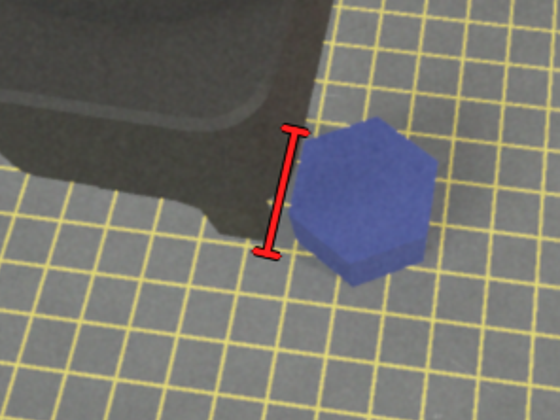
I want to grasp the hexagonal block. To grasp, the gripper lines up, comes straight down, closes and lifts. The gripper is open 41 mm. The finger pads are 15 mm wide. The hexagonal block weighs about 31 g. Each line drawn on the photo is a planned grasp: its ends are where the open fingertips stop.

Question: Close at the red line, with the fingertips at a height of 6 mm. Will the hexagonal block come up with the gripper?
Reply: No
